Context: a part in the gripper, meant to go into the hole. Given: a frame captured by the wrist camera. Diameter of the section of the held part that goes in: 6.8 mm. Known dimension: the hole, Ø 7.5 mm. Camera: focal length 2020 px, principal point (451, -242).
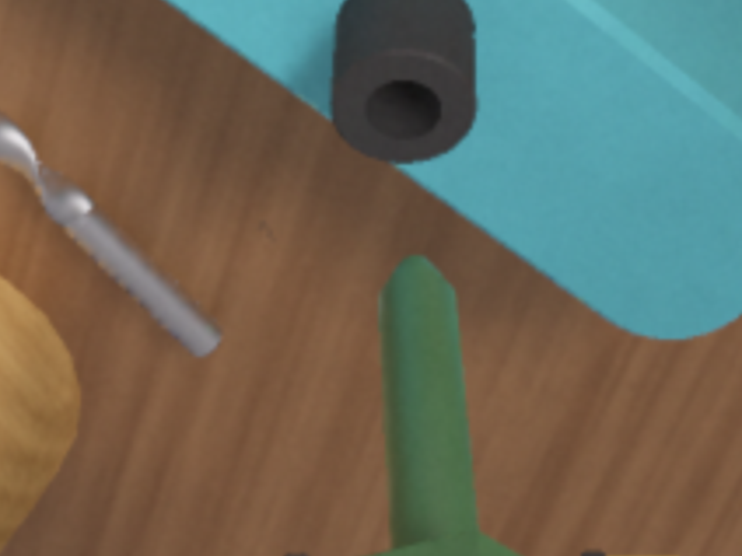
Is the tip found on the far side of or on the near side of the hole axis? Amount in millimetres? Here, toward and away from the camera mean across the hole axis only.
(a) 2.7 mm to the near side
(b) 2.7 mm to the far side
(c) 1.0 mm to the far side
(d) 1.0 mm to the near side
d

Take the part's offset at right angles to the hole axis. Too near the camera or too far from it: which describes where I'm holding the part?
Too near the camera.

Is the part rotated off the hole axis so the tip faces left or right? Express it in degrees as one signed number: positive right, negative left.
-3.5

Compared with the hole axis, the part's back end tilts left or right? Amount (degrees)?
3.5° right

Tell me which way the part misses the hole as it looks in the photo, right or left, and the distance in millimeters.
Right, 1.2 millimeters

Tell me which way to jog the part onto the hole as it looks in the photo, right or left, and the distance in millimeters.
Left, 1.2 millimeters

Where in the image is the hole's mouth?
(403, 110)

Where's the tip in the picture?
(414, 267)

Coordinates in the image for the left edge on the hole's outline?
(365, 109)

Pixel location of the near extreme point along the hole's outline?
(403, 80)

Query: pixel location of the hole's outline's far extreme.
(403, 139)

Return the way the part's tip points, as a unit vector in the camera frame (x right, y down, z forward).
[-0.07, -0.49, 0.87]

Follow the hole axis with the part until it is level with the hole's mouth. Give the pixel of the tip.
(415, 101)

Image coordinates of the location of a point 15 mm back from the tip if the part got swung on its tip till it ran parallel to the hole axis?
(412, 400)
